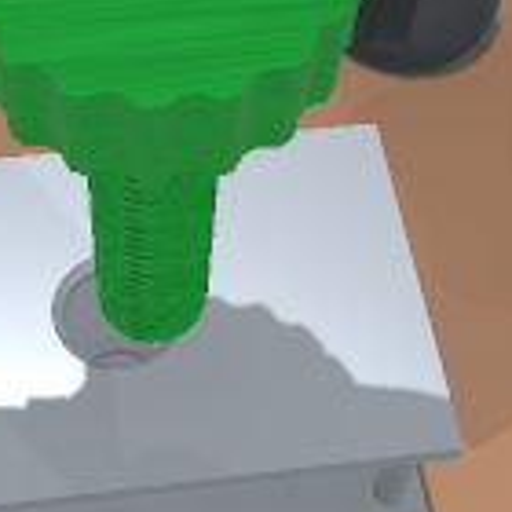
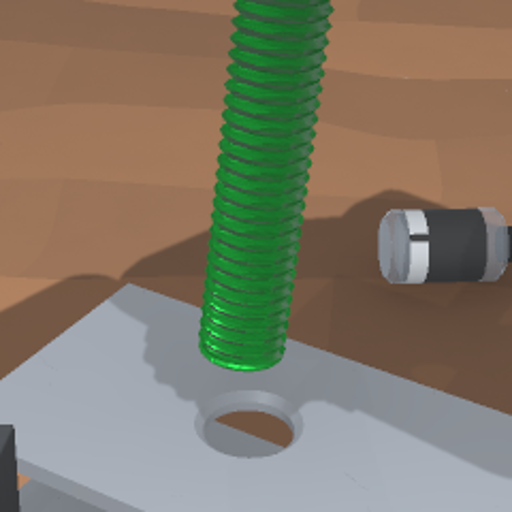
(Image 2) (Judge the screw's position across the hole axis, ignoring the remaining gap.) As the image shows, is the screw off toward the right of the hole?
No

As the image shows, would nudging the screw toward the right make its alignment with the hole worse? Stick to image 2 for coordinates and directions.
No

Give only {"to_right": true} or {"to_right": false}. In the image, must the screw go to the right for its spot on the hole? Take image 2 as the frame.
{"to_right": true}

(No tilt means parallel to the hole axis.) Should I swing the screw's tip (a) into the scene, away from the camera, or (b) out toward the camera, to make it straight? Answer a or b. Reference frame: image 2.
a

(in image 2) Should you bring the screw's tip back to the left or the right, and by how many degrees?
The right, 5.0°

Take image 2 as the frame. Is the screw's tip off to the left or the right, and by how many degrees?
The left, 5.0°

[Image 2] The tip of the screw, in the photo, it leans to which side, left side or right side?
left

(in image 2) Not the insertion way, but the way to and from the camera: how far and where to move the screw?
5.9 mm closer to the camera

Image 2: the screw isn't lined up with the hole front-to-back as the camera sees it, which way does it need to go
forward, toward the camera
